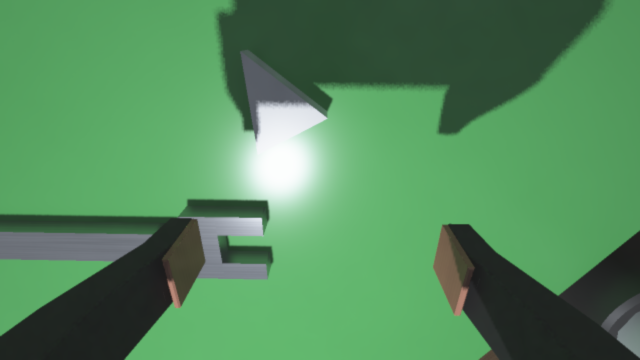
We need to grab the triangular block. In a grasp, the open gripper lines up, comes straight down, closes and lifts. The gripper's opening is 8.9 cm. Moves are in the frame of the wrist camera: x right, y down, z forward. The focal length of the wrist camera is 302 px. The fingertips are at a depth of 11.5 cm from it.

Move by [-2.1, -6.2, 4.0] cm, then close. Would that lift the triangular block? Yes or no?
Yes

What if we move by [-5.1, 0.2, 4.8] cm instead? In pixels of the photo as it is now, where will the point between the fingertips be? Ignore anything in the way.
[223, 229]

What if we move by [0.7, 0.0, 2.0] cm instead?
[335, 233]

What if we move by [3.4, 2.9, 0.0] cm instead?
[409, 319]

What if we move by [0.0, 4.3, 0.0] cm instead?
[318, 356]

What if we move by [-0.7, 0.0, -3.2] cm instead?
[290, 268]

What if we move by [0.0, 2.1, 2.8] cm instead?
[318, 275]

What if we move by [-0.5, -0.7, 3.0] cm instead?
[308, 214]

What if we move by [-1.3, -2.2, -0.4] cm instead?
[283, 184]
